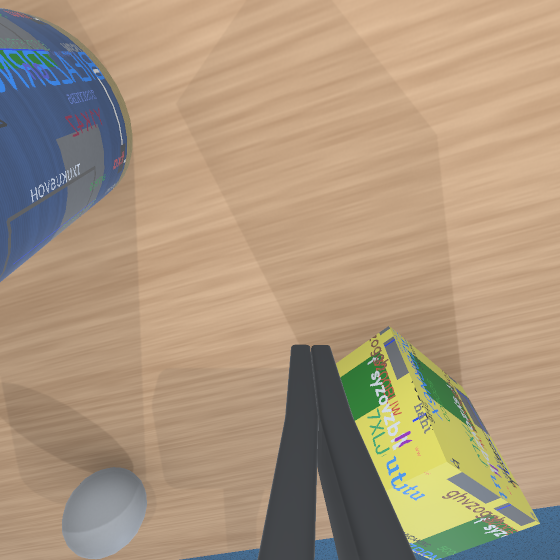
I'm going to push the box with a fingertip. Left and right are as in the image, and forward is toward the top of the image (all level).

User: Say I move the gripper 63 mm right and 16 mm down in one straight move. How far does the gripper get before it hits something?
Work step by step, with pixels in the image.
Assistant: Path of the gripper's tip: (308, 367) to (511, 327)
Height above the table: 51 mm to 35 mm
Nothing is in the way.
Answer: All the way

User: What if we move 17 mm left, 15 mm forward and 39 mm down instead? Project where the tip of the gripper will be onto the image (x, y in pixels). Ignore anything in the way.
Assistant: (249, 250)

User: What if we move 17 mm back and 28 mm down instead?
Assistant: (300, 343)

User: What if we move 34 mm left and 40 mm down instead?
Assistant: (206, 285)

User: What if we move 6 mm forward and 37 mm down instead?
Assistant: (300, 273)
